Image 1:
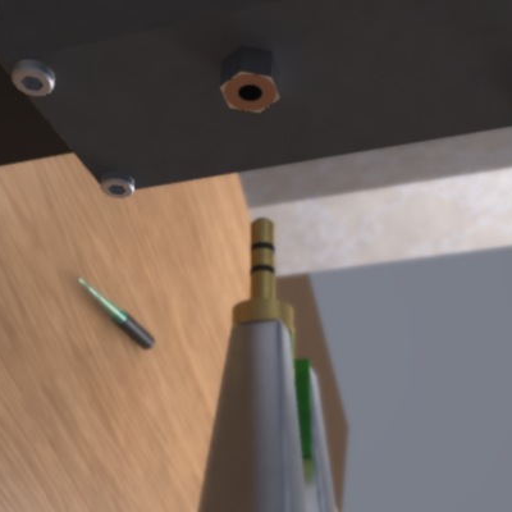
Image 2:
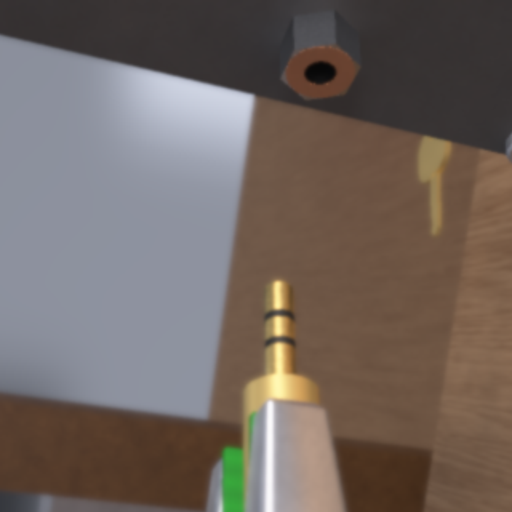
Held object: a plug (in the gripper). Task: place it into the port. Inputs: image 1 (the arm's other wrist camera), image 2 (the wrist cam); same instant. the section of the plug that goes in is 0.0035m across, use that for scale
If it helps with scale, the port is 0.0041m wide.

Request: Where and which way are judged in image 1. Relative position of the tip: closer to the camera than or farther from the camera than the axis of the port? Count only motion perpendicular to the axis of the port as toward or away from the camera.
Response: closer
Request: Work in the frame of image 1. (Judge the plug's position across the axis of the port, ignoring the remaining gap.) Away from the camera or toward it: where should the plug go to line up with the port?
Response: Away from it
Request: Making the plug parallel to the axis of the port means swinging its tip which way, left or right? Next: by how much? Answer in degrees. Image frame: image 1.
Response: right, 1°
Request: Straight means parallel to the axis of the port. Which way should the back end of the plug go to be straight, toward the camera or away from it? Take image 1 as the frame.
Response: Toward the camera, by 2°.
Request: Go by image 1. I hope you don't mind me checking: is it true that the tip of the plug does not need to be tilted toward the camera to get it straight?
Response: Yes
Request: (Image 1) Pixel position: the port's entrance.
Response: (250, 92)
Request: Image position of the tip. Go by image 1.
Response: (262, 222)
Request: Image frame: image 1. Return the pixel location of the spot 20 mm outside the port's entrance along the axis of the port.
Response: (248, 194)
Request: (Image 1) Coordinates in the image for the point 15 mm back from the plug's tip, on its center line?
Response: (262, 317)
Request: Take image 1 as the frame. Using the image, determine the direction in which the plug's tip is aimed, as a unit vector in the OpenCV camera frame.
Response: [-0.01, -0.93, 0.36]
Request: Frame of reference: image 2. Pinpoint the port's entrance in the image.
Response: (320, 72)
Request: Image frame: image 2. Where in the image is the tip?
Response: (278, 286)
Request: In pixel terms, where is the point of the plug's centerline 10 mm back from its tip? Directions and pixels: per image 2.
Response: (280, 361)
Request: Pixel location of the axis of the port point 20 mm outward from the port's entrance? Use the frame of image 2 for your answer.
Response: (324, 204)
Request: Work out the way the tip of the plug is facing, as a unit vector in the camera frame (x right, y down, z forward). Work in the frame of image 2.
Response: [-0.01, -0.90, 0.43]
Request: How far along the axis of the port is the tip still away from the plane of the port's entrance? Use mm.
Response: 28.8 mm
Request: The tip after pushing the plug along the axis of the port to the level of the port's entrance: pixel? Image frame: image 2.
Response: (277, 93)
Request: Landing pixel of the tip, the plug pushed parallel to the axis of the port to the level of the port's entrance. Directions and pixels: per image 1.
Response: (264, 66)
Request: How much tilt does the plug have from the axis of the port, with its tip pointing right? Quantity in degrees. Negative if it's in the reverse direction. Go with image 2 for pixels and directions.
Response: -1
